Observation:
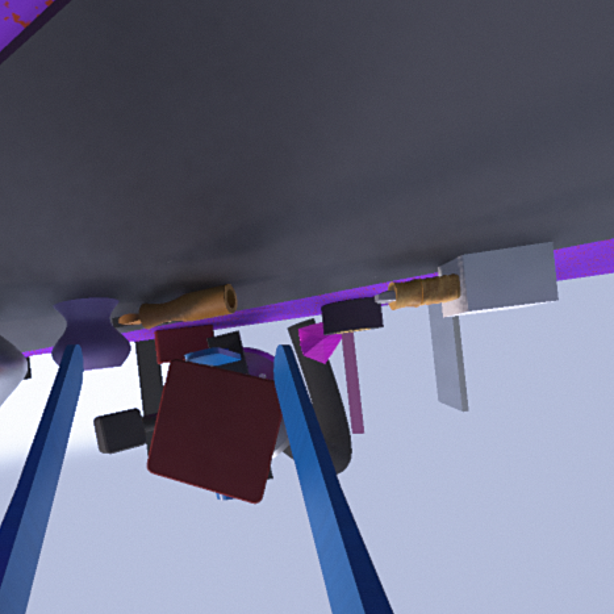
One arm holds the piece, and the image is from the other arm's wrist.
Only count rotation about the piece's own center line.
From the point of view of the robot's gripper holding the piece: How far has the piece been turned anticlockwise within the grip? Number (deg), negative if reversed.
+26
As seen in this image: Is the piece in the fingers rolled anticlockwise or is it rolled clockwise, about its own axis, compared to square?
clockwise
